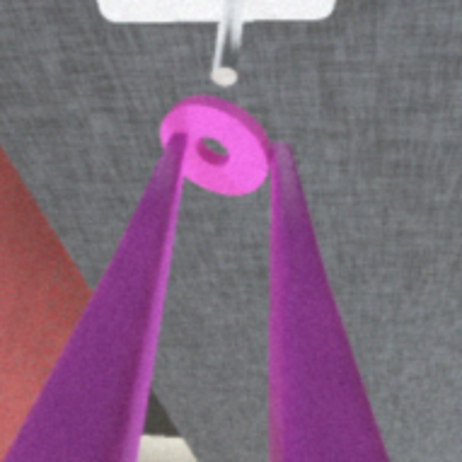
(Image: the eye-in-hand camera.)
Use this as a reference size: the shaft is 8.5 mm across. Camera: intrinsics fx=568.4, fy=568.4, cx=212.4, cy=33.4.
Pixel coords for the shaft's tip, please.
(224,76)
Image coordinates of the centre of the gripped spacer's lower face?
(218,140)
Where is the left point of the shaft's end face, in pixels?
(211,74)
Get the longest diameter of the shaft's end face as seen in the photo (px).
25
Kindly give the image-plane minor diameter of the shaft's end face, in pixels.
18
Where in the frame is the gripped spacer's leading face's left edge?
(168,121)
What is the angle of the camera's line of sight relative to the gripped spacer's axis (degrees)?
49
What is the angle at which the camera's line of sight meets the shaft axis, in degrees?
45
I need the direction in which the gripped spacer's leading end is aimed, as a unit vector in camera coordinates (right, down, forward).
[0.40, -0.51, 0.76]
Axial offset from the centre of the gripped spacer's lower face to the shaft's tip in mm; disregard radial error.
28 mm
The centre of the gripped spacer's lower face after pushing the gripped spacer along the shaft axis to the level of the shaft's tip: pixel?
(226,74)
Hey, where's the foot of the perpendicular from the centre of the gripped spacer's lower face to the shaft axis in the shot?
(215,142)
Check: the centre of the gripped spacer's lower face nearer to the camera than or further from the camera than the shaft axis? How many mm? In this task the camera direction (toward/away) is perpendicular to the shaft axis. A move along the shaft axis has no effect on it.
1 mm nearer
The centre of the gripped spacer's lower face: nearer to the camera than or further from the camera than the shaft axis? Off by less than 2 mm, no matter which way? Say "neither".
neither
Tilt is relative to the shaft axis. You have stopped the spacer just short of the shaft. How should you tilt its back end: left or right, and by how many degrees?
Right, 18°
